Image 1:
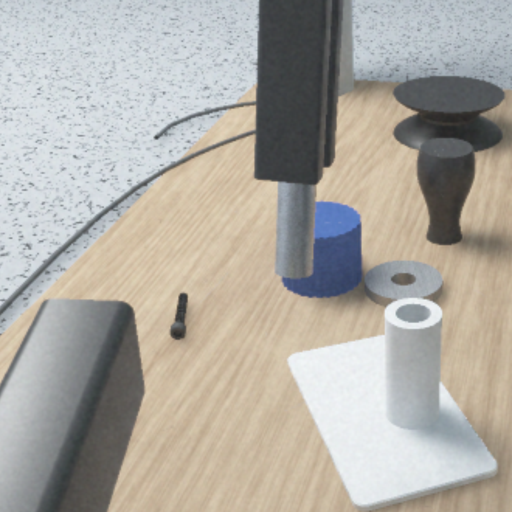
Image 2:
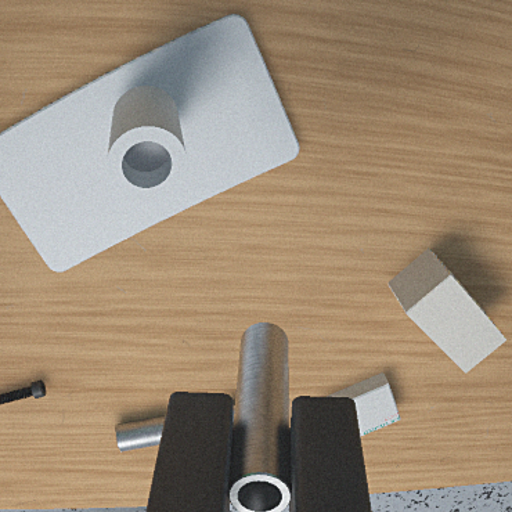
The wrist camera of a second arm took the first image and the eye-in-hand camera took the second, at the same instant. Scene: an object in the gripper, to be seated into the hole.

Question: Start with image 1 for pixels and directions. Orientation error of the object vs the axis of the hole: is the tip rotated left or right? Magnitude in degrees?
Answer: left, 5°

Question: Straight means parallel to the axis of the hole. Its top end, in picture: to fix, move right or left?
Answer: left

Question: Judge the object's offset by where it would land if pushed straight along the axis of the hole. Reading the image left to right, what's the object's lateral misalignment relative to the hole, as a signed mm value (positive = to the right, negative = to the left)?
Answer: -37 mm

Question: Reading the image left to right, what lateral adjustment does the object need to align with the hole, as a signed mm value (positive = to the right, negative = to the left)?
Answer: +37 mm

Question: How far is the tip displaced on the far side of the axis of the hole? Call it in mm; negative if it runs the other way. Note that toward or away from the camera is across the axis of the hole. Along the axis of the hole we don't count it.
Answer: -20

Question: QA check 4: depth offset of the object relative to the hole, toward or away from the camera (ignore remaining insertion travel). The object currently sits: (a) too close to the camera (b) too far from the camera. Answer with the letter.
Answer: a

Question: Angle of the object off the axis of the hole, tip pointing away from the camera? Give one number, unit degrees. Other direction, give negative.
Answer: -11
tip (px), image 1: (293, 272)
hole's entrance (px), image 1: (413, 313)
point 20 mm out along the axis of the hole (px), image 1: (413, 260)
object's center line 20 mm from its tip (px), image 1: (296, 206)
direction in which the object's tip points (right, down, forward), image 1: [-0.09, 0.94, 0.32]
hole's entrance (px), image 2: (146, 164)
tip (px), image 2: (264, 342)
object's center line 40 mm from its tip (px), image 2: (260, 461)
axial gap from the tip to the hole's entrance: 28 mm
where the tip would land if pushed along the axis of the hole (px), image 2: (245, 281)
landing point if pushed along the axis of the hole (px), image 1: (298, 350)
